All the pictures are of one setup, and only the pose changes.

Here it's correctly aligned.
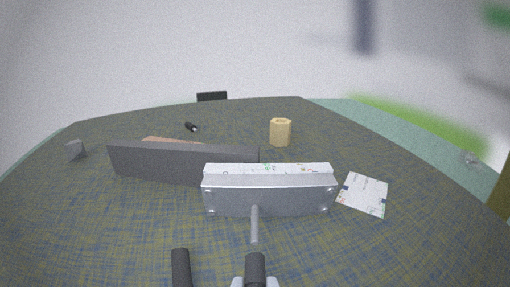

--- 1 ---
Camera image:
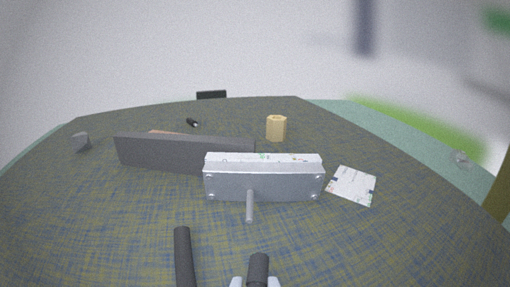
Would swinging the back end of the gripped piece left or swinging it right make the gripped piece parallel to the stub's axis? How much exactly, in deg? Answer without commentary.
6° right
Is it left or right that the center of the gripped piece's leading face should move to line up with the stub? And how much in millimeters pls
6.6 mm left
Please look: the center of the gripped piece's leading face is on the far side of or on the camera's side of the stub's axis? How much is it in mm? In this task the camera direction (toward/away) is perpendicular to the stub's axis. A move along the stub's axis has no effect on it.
0.3 mm to the far side
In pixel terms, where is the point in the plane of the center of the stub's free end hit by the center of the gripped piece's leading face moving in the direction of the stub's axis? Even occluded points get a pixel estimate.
x=258, y=222

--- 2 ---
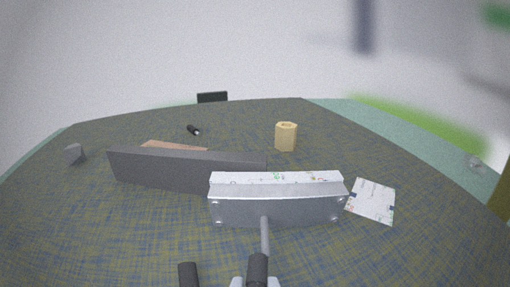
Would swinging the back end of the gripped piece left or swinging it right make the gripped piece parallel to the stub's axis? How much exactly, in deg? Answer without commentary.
4° right
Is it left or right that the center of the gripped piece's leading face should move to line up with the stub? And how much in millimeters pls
4.5 mm right
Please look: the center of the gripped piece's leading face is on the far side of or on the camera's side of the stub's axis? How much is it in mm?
1.4 mm to the camera's side
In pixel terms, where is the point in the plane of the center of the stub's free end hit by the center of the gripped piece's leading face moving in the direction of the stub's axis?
x=258, y=256

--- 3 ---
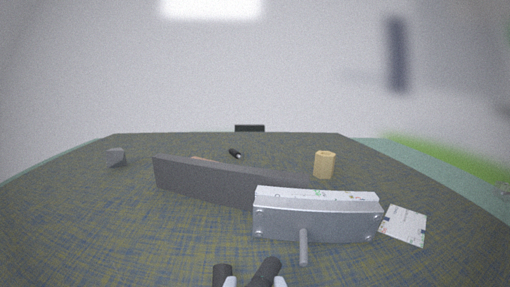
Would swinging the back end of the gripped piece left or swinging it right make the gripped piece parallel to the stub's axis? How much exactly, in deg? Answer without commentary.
11° right
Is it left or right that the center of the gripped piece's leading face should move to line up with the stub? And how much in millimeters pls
18.9 mm right
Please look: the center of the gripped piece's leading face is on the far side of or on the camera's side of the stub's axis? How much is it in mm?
1.9 mm to the camera's side
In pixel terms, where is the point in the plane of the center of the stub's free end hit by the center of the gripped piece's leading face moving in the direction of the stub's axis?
x=273, y=261

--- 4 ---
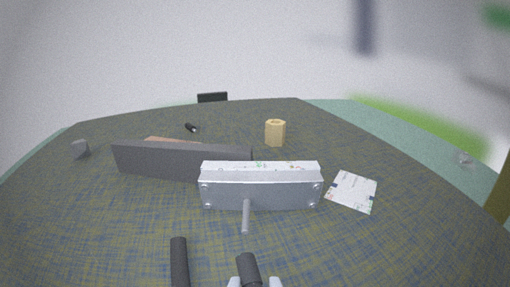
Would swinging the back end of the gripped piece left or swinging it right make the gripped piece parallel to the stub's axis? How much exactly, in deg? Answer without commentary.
14° left
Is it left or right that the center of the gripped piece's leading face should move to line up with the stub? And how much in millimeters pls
0.5 mm left
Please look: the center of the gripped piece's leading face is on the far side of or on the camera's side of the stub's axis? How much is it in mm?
5.2 mm to the camera's side
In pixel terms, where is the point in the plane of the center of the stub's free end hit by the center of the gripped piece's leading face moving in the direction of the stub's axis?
x=246, y=228

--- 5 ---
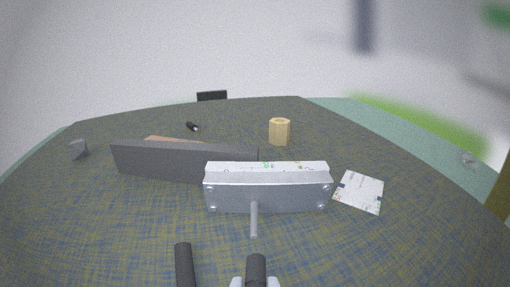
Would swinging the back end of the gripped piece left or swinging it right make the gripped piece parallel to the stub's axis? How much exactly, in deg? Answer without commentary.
1° right
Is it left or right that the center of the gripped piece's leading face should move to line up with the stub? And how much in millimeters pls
1.2 mm left
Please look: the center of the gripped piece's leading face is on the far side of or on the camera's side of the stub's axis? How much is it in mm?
0.1 mm to the camera's side
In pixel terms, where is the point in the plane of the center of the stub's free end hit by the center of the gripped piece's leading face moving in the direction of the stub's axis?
x=255, y=237
